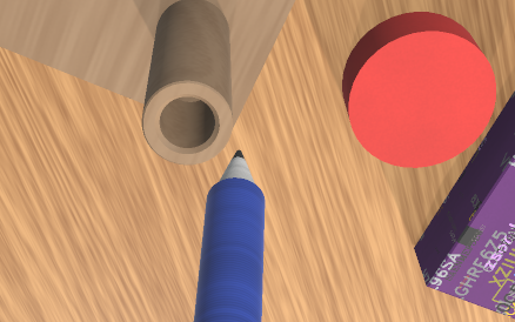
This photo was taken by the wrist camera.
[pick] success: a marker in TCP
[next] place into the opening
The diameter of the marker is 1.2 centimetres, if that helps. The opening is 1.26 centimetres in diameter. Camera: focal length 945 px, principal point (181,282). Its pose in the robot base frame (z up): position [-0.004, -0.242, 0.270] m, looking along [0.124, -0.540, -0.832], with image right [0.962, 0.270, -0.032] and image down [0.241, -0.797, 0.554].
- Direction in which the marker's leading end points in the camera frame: [0.08, -0.66, 0.74]
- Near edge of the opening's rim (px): (186,98)
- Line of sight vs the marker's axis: 34°
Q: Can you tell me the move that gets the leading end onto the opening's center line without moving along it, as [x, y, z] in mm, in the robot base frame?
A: [-11.7, -1.0, 0.0]
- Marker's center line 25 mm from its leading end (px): (234,222)
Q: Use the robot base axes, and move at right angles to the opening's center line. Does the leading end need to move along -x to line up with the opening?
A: Yes
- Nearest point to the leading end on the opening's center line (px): (186,142)
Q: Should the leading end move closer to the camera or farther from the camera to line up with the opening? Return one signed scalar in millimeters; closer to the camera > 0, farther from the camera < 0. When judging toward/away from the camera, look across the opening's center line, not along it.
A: 2.3
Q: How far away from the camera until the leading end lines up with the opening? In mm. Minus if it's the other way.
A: -2.3
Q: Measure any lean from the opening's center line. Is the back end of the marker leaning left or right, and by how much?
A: Left, 3°
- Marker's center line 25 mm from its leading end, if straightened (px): (241,208)
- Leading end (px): (238,152)
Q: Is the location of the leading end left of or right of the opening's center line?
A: Right
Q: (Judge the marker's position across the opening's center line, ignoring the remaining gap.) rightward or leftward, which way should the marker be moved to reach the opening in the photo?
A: leftward
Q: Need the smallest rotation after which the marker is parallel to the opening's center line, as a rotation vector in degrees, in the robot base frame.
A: [-9, 1, 0]
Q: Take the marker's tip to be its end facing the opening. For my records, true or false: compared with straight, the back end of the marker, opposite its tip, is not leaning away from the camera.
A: False
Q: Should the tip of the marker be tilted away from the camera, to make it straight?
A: Yes
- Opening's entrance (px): (187,124)
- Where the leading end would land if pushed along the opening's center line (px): (238,134)
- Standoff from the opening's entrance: 9.3 mm
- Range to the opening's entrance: 21.6 cm
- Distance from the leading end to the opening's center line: 11.8 mm
